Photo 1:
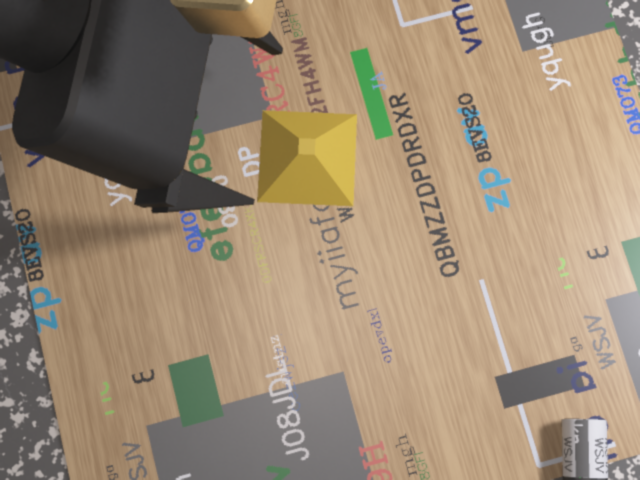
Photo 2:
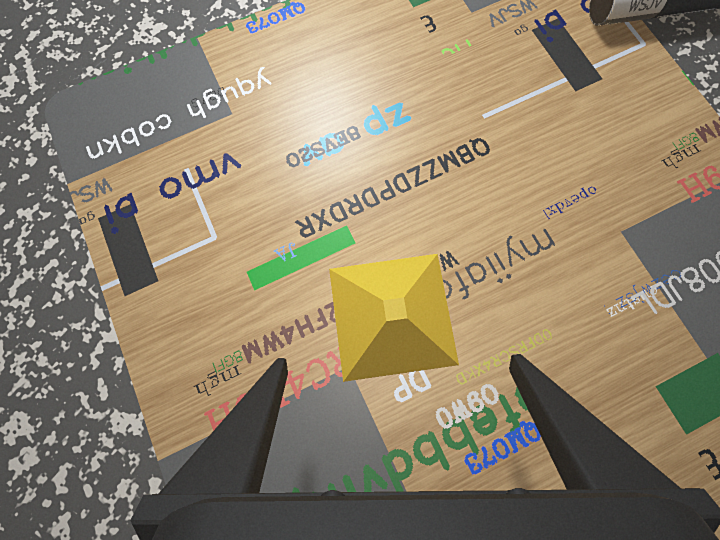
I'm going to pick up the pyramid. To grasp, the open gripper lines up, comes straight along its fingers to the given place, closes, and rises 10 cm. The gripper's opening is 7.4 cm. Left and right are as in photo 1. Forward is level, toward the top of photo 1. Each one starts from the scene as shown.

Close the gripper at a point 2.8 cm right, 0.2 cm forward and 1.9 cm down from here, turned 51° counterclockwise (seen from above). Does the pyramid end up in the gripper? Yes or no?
No

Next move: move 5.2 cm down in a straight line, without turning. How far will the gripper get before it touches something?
About 3.8 cm
